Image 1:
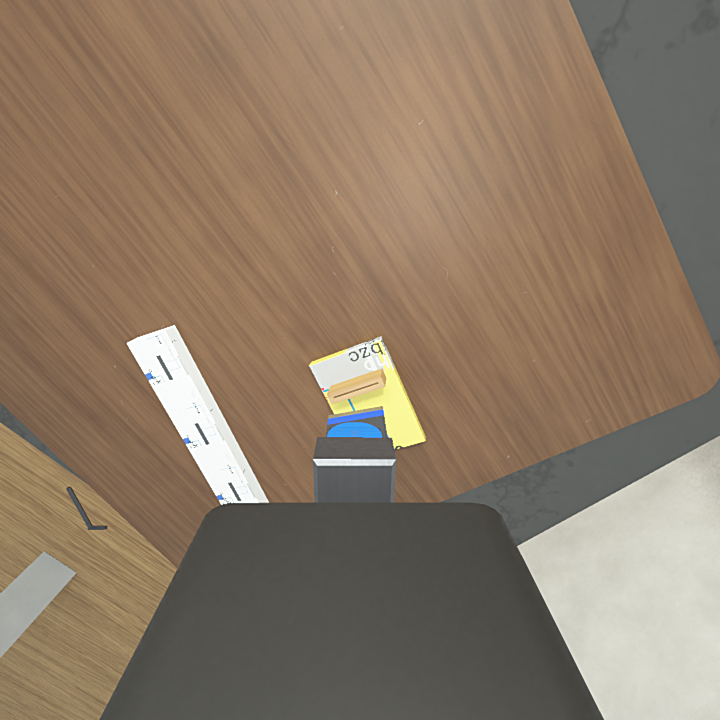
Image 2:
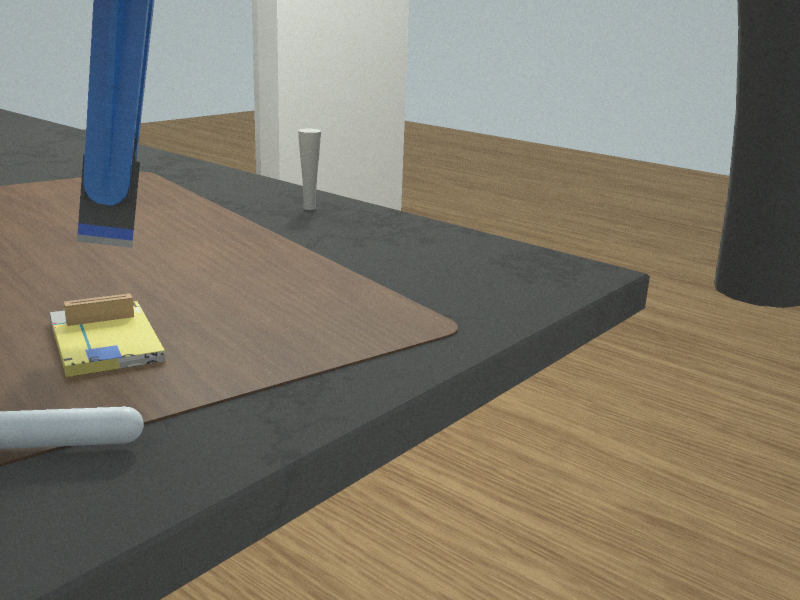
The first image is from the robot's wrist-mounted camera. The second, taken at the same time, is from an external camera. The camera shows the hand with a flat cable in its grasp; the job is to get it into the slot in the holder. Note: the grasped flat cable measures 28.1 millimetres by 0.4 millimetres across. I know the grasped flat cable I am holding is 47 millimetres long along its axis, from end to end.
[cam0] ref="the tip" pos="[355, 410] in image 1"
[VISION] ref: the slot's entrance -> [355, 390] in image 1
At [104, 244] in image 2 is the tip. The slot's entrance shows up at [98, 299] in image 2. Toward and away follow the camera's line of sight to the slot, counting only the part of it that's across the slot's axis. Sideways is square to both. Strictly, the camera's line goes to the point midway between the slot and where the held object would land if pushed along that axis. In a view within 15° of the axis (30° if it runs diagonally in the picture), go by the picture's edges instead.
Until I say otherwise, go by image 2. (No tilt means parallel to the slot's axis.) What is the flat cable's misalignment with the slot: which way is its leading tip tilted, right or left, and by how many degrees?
Left, 9 degrees
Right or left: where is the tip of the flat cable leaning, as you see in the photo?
left
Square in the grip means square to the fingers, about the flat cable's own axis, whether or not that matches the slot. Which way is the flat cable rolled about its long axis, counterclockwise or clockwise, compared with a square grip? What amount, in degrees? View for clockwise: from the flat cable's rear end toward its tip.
counterclockwise, 11 degrees
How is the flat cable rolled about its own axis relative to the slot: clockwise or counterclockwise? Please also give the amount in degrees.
clockwise, 13 degrees
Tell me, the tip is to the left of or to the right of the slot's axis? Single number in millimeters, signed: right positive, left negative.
+6
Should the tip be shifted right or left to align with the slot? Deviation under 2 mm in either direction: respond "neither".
left
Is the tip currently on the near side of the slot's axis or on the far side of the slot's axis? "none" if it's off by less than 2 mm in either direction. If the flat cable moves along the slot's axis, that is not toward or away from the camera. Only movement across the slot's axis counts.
far side
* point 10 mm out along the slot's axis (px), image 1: [352, 399]
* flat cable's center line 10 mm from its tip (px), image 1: [355, 420]
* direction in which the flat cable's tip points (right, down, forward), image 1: [-0.01, -0.33, 0.94]
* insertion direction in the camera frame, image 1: [0.14, -0.40, 0.91]
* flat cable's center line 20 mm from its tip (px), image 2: [107, 208]
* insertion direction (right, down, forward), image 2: [-0.04, 0.93, 0.36]
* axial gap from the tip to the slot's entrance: 30 mm
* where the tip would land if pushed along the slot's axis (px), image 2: [109, 296]
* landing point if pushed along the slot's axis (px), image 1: [363, 384]
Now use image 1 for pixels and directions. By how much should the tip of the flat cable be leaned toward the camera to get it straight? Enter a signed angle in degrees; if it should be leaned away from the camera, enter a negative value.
7°
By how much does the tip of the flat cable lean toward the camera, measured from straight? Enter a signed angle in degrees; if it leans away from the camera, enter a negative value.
-7°
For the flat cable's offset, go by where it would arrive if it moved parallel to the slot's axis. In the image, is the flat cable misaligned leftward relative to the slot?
No
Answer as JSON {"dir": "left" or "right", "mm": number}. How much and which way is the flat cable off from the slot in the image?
{"dir": "right", "mm": 3}
